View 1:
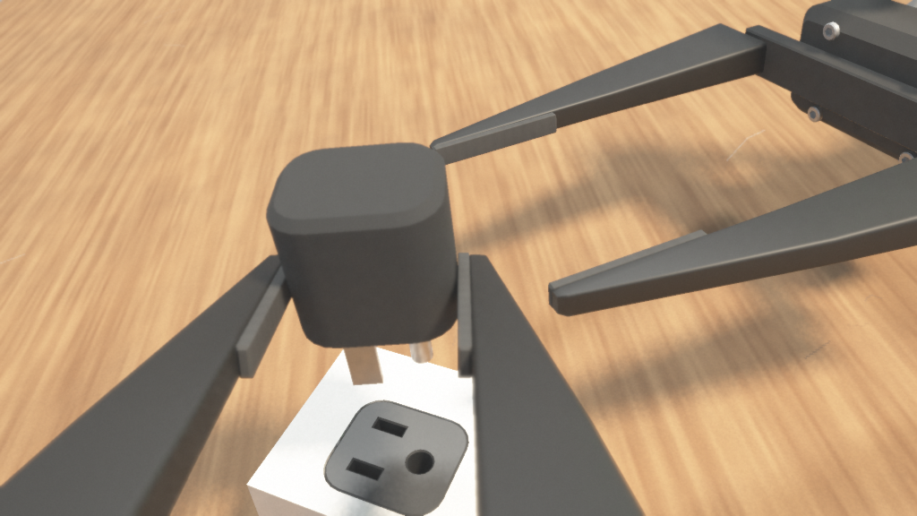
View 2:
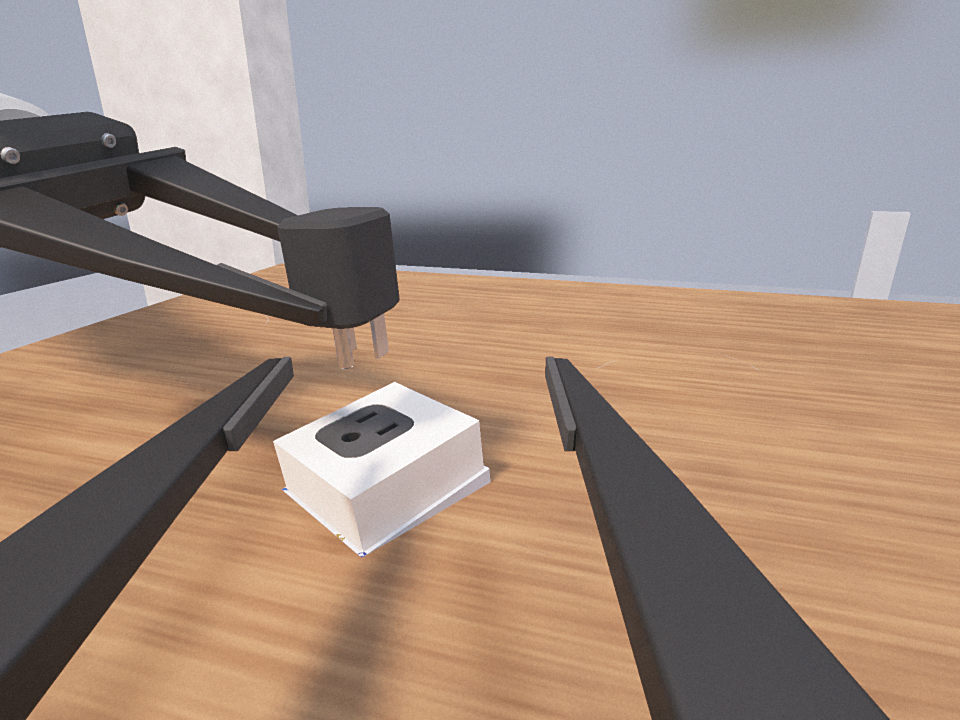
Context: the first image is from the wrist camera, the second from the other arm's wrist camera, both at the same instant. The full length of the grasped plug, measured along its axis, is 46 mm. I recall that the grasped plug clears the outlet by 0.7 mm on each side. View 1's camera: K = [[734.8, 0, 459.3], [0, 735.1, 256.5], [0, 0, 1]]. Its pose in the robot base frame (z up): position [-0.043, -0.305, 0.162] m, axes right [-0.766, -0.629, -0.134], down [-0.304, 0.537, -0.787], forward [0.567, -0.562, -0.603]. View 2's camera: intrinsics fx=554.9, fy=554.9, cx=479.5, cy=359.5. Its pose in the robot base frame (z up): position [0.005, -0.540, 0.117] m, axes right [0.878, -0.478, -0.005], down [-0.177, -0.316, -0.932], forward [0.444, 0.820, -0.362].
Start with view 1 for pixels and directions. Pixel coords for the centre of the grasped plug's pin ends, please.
(395, 358)

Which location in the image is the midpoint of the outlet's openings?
(397, 454)

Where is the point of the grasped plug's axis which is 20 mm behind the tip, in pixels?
(380, 290)

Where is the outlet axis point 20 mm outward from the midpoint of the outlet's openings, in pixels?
(389, 399)

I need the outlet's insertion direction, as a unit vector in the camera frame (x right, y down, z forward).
[0.03, 0.77, 0.64]

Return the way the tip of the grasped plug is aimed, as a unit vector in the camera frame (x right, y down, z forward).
[0.09, 0.76, 0.64]

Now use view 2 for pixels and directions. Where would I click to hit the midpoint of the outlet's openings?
(364, 429)

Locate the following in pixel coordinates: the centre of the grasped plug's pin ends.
(357, 359)

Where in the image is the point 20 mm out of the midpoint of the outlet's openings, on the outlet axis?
(354, 378)

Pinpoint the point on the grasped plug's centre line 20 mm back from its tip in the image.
(348, 300)

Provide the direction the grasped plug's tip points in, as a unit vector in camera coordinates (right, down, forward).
[0.06, 0.92, 0.38]

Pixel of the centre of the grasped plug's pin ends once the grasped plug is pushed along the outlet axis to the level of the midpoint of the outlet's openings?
(371, 433)

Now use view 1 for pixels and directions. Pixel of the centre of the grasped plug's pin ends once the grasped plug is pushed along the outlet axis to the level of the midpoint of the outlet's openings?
(405, 439)

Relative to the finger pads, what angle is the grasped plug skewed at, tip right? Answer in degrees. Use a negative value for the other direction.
5

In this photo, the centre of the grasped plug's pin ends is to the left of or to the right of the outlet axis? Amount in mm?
3 mm right

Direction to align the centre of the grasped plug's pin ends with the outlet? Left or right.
left

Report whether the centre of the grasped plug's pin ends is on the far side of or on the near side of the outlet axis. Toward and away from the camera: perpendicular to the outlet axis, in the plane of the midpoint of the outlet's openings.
far side

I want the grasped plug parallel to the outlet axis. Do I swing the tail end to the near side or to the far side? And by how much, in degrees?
1° to the near side

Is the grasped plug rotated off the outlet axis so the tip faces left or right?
right

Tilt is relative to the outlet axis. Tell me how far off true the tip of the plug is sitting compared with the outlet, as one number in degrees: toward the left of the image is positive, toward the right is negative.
-3°

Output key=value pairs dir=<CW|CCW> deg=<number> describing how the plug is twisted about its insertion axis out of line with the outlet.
dir=CCW deg=22

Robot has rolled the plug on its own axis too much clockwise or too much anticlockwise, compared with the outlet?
anticlockwise
